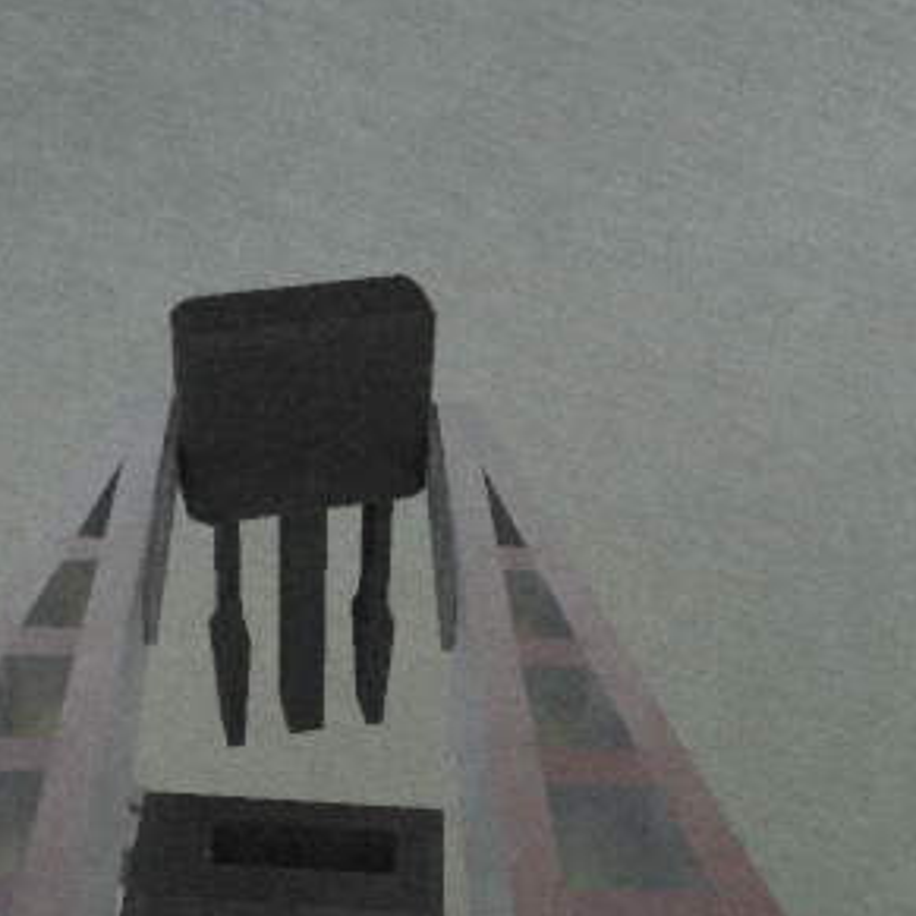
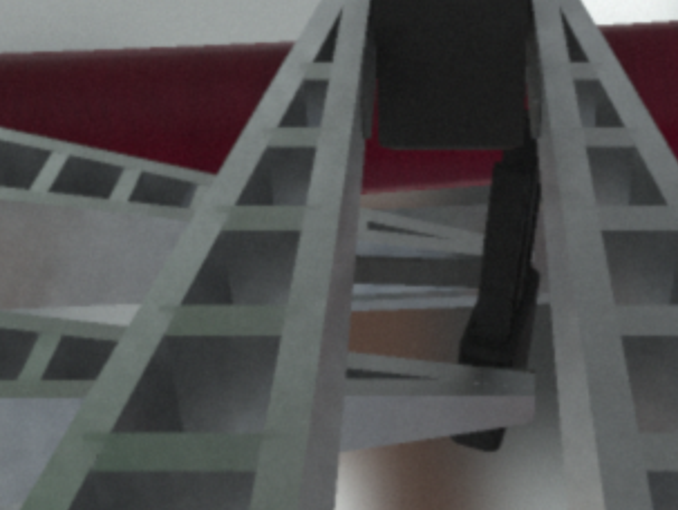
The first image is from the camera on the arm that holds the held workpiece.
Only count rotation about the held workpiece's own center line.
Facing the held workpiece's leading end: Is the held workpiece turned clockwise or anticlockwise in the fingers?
Clockwise
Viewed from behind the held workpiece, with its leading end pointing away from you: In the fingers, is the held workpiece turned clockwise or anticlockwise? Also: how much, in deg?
Anticlockwise, 13°
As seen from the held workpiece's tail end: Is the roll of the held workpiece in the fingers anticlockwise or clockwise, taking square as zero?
Anticlockwise
